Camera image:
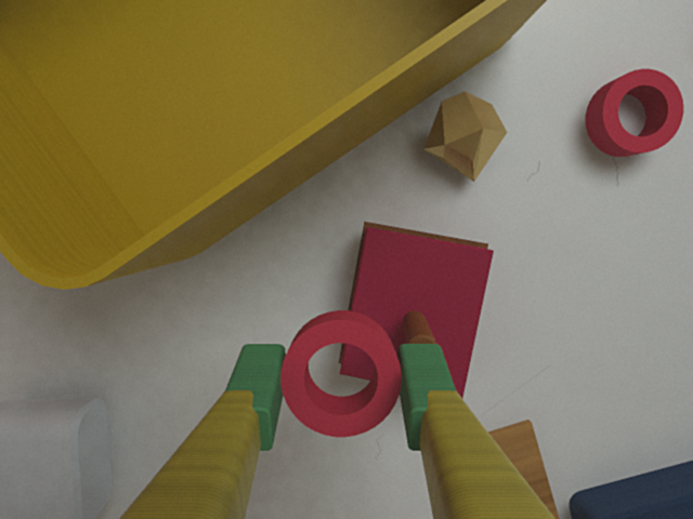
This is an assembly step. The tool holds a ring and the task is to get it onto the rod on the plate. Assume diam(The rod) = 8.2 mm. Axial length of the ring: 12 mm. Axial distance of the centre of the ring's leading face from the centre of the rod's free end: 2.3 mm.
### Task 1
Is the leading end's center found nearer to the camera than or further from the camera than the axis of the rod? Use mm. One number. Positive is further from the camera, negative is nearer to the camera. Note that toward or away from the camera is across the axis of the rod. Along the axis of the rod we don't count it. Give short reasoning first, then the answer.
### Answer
Leading end at (341, 363), rod at (422, 350)
Gap along the axis ≈ 2.3 mm
Pushed straight on, it lands at (342, 361)
Its miss has a component of 13.2 px further from the camera
Scale that way ≈ 3.7 px/mm
Offset = 13.2 / 3.7 = 3.6 mm
So: 3.6
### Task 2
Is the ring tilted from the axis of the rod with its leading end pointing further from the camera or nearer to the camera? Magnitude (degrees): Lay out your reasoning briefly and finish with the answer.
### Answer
If it were straight, the ring would be seen about 18° from end-on
It's seen about 18° from end-on
Its back end leans 18 - 18 = 0°
So: 0°
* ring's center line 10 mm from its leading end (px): (341, 376)
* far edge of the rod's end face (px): (422, 363)
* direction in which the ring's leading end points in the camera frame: [0.00, -0.09, 1.00]
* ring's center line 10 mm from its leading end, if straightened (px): (337, 376)
